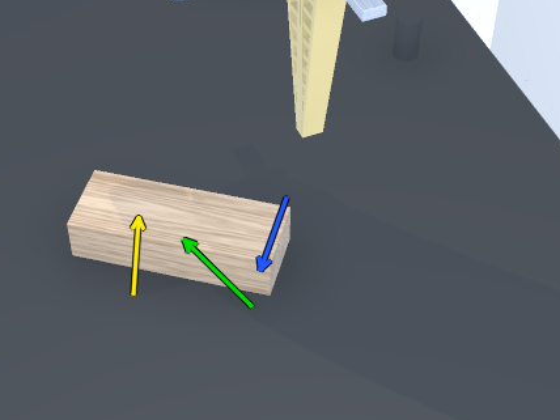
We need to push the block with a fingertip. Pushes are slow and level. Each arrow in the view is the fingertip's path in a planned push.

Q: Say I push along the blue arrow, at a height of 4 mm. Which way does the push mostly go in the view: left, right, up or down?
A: down

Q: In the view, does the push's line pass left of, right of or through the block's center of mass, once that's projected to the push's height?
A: Right of it

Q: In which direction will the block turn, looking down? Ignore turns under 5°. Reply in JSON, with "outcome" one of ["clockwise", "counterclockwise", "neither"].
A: {"outcome": "clockwise"}
